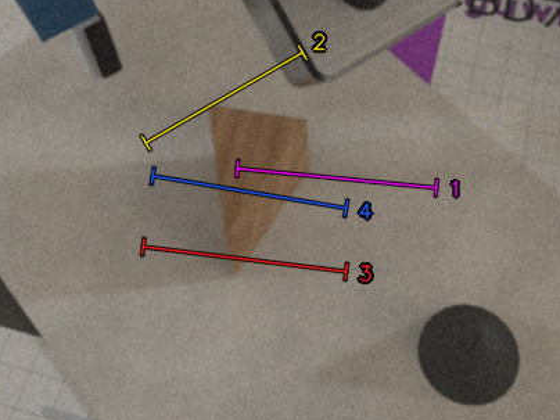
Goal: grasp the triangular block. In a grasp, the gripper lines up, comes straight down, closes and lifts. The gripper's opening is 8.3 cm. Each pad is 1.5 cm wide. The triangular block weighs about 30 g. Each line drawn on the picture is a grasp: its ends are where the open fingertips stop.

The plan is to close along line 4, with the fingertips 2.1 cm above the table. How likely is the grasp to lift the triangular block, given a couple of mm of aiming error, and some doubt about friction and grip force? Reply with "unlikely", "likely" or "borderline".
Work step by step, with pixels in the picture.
Open fingertips: [152, 175] and [346, 208]
Way in: clear.
The fingers overlap it by 2.3 cm from their tips.
Width at the pads: 2.8 cm
Once gripped, the pads press on it about 20° from head-on.
Weight: about 30 g
Center of mass: [251, 176], 0.7 cm horizontally from the middle of where it's gripped
The pads can hold that.
Answer: likely
